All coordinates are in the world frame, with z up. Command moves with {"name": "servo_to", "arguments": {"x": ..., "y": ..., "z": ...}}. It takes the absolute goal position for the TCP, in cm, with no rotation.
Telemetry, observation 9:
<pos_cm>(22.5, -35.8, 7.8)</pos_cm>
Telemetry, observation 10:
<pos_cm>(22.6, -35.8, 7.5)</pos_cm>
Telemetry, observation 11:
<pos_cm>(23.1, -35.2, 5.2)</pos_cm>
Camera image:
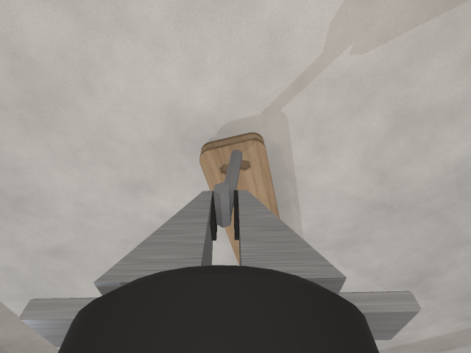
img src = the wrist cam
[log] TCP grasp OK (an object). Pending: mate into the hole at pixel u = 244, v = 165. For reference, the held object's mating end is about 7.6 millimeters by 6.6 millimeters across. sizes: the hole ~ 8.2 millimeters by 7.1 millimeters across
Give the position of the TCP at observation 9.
(22.5, -35.8, 7.8)
